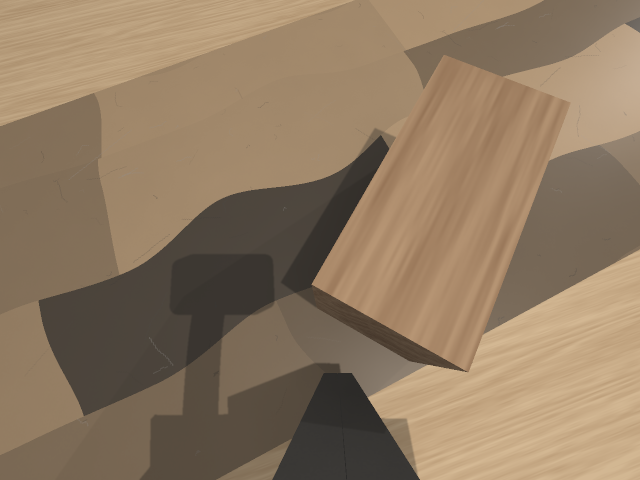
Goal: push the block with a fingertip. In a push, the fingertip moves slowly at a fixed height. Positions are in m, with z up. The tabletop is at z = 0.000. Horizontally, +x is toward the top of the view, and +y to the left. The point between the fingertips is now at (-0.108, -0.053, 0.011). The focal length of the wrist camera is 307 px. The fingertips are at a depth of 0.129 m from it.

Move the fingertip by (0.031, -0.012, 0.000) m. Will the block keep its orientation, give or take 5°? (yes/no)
yes
